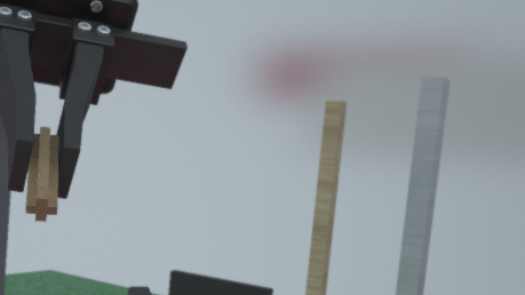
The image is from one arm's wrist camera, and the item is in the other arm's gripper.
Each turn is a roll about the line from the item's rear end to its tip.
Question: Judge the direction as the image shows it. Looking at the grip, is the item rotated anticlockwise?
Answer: Yes
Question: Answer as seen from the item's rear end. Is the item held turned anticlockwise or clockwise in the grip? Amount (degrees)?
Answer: Clockwise, 7°
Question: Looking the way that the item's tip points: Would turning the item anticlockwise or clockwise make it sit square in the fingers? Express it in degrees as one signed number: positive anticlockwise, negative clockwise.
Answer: 7
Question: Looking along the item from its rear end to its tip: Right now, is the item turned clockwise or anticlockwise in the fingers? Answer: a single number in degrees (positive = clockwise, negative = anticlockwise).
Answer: 7
